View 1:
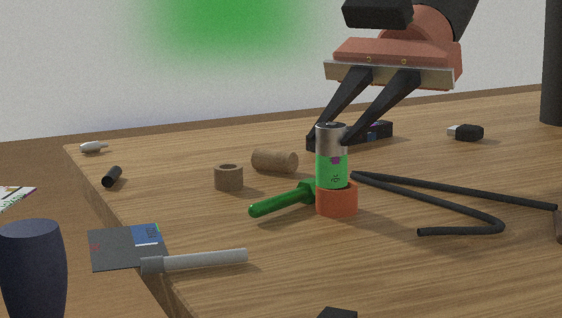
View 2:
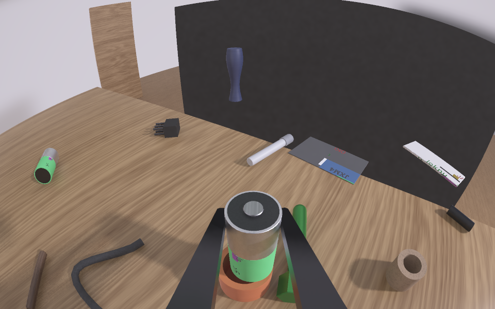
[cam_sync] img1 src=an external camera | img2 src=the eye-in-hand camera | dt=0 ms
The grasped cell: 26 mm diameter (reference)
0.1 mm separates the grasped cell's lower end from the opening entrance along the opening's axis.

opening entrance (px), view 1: [336, 185]
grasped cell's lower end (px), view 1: [331, 184]
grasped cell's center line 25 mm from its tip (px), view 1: [331, 154]
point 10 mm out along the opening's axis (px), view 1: [336, 173]
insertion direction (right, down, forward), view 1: [0.02, 0.97, 0.26]
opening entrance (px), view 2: [244, 264]
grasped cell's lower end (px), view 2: [251, 263]
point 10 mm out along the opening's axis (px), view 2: [244, 256]
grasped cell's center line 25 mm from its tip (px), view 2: [252, 241]
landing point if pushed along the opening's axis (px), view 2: [251, 263]
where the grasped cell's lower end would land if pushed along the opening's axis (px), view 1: [331, 184]
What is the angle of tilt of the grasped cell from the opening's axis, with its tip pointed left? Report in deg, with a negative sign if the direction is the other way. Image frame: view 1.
0
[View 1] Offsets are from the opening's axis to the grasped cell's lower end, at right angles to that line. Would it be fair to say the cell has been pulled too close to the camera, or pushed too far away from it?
pushed
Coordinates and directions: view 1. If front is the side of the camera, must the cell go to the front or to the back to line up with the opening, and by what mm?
To the front, 1 mm.
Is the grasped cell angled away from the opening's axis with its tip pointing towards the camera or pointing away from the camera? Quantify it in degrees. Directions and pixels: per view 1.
0°
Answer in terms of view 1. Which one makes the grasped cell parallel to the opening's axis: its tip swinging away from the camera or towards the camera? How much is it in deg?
0°
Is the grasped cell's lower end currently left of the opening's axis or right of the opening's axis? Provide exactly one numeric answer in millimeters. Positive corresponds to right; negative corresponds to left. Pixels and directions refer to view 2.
4
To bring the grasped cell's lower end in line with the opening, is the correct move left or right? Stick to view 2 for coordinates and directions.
left
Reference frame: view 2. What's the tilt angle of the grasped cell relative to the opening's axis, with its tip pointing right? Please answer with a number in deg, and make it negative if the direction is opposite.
0
